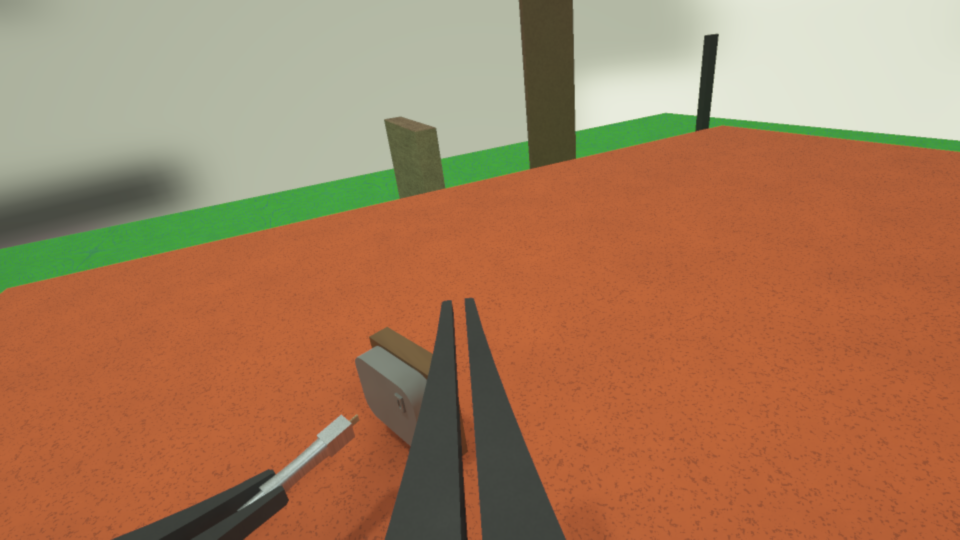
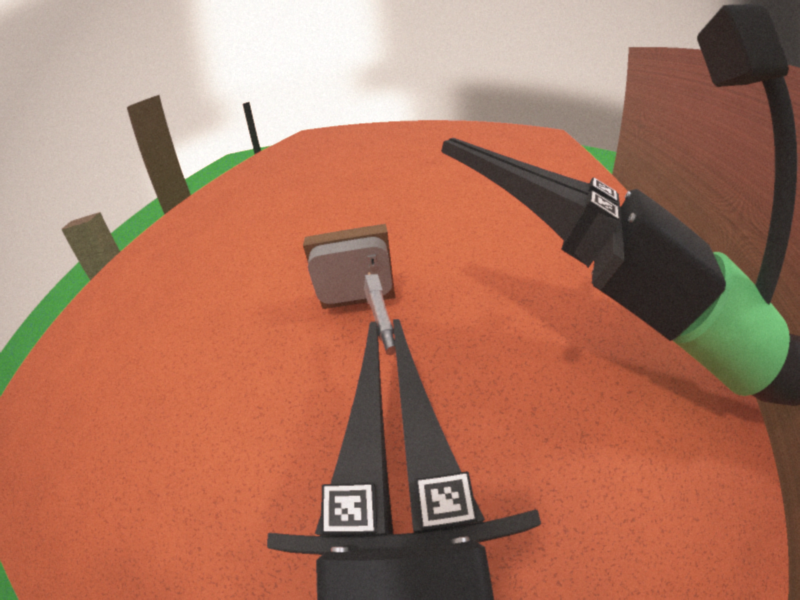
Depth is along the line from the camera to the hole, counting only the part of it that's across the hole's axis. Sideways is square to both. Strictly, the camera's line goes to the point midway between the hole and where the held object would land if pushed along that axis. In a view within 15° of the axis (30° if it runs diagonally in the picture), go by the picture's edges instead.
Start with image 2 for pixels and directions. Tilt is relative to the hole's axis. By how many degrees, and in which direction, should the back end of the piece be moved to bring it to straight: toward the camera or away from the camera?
4°, toward the camera

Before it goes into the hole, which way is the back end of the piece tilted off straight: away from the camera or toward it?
The back end is tilted 4° away from the camera.

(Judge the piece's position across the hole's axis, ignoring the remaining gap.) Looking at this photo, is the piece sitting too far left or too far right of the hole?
It's sitting too far left.

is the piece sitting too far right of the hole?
no

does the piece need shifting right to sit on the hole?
yes

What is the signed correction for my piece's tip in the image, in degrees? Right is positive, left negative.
7°

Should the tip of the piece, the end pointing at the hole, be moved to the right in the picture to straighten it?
Yes

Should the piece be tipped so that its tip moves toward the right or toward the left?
Its tip should move toward the right.

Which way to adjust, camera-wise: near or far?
Far.

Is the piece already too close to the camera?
Yes

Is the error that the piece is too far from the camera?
No
